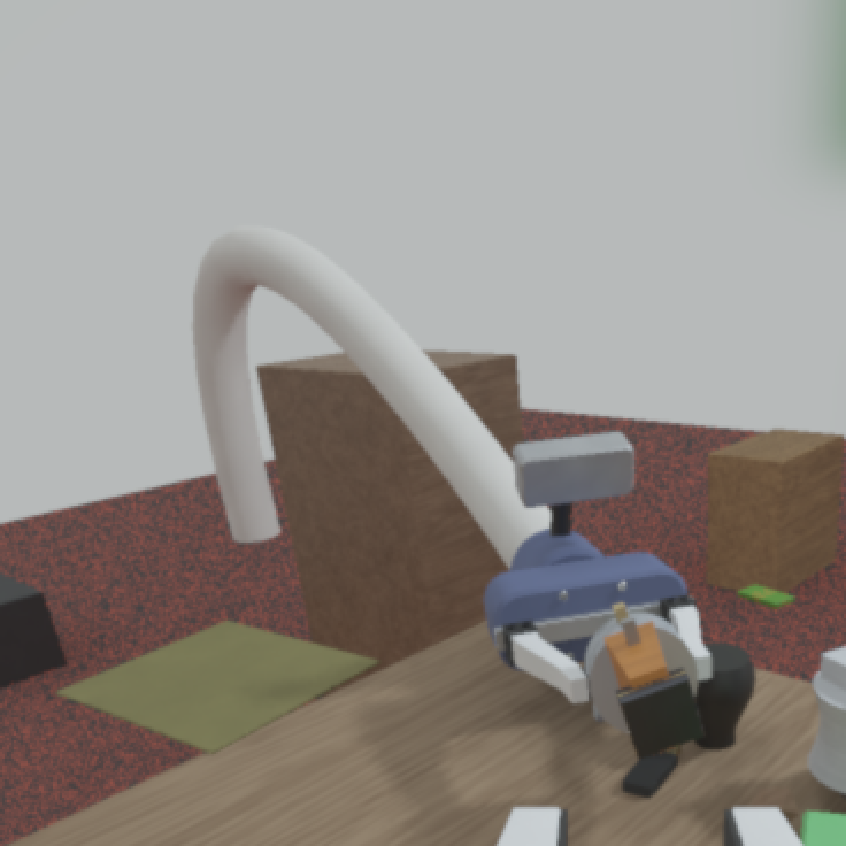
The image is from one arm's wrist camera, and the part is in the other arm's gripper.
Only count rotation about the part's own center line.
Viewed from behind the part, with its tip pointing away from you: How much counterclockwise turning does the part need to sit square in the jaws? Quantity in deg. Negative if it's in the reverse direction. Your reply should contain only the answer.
13
